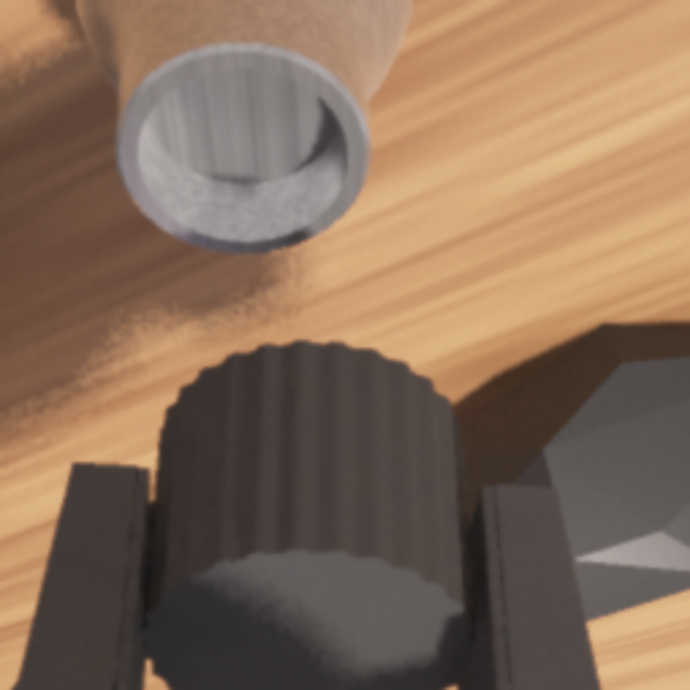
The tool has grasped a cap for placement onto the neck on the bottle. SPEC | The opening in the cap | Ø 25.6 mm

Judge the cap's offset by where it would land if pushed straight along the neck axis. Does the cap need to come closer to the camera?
Yes.

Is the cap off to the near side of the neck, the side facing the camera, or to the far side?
far

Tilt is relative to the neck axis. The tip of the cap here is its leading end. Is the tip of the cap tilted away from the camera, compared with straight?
Yes

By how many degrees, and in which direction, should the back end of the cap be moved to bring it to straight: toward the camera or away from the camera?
2°, away from the camera

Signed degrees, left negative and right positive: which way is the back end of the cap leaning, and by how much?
-2°

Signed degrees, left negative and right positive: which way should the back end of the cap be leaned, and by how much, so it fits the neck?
+2°

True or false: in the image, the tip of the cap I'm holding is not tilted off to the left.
True

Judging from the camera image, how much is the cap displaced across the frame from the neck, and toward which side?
6.2 mm toward the right

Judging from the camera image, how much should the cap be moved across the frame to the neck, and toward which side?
6.2 mm toward the left
